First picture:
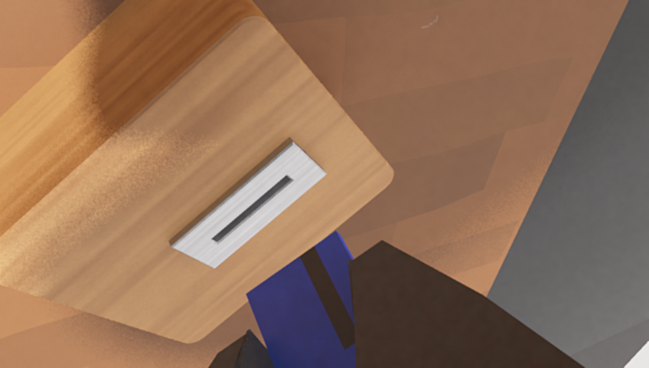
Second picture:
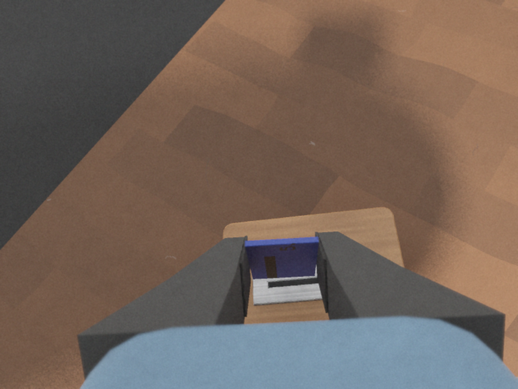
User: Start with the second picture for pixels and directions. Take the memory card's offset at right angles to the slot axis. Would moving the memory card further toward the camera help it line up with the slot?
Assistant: No
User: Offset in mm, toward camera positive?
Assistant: 2.1 mm
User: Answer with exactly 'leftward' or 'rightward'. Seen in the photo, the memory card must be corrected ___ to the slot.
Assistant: rightward
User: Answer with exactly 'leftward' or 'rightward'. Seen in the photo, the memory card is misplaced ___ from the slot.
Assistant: leftward
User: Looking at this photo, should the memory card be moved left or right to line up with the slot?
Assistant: It should be moved right.
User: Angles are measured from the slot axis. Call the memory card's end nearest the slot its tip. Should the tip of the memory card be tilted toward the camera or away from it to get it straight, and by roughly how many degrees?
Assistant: Away from the camera, 2°
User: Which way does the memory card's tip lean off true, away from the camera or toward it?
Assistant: Toward
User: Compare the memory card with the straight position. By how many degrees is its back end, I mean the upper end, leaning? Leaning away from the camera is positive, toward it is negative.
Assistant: +2°
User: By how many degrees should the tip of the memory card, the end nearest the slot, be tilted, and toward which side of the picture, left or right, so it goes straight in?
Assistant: 5° to the right
